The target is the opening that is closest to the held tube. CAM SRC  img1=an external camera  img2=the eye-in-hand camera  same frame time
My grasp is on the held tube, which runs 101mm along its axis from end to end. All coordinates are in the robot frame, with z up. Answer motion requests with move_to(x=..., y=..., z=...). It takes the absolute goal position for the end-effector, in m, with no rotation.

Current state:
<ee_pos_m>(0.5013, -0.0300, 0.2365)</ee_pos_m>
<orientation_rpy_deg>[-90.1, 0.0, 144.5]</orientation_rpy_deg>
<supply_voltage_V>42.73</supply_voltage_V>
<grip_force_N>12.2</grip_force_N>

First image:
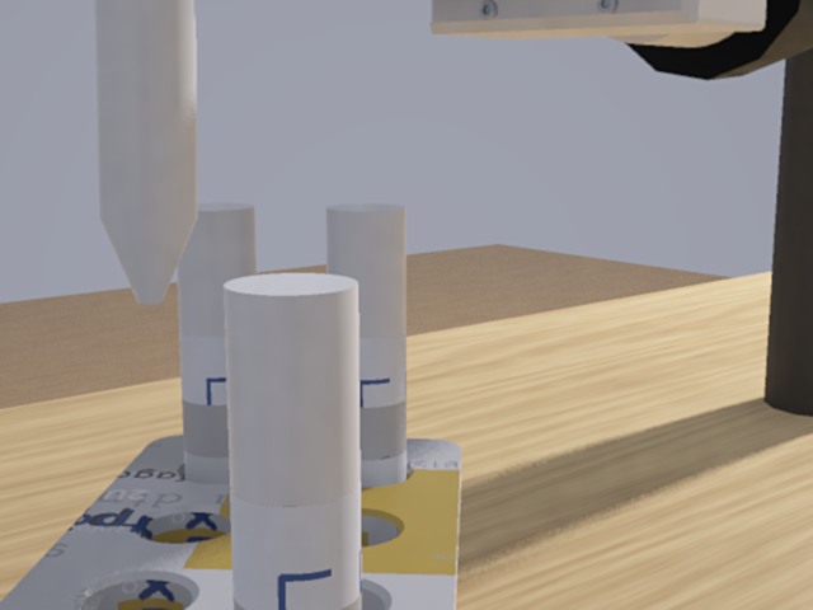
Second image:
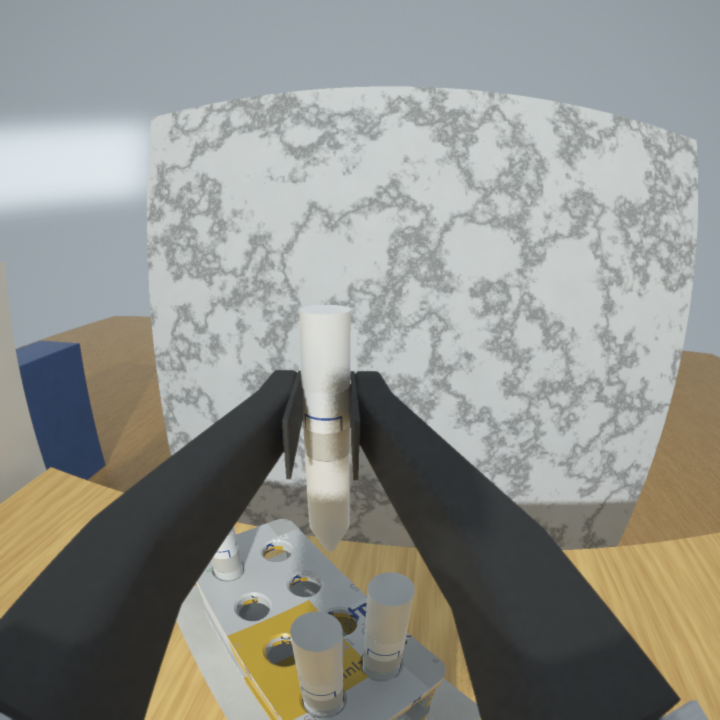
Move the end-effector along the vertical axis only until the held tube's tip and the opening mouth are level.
move_to(x=0.5013, y=-0.0300, z=0.1931)

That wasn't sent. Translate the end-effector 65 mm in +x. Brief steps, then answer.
Now at (0.5013, -0.0300, 0.2365)
Move by (0.0650, 0.0000, 0.0000)
x: 0.5013 + 0.0650 = 0.5663
y: -0.0300 + 0.0000 = -0.0300
z: 0.2365 + 0.0000 = 0.2365
Answer: move_to(x=0.5663, y=-0.0300, z=0.2365)

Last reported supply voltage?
42.73 V
